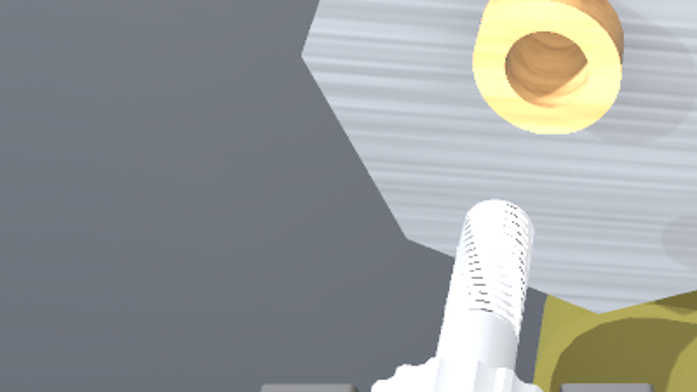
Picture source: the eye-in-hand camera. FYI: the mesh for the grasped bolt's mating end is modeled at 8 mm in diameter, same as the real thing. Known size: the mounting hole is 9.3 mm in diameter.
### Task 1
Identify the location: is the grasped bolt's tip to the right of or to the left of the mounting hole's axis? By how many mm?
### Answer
Left, 2.2 mm

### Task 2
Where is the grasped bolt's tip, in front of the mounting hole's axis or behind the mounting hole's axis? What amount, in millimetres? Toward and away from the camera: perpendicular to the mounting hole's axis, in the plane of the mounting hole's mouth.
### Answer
Behind, 14.8 mm

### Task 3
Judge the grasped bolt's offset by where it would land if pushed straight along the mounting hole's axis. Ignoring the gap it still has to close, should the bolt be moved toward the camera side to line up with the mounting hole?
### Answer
Yes

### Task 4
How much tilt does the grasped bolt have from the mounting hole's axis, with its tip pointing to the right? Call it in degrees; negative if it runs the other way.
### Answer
0

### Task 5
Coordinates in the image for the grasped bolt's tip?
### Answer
(499, 227)

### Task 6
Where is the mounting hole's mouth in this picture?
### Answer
(547, 70)

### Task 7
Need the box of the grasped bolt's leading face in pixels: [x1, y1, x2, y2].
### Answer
[464, 198, 533, 254]

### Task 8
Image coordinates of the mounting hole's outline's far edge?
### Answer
(540, 106)

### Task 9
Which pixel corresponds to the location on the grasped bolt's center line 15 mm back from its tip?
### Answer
(484, 313)

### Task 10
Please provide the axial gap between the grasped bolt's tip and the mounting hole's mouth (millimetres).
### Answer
9.9 mm

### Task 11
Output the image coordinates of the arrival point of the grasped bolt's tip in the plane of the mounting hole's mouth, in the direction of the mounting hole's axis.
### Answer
(508, 176)
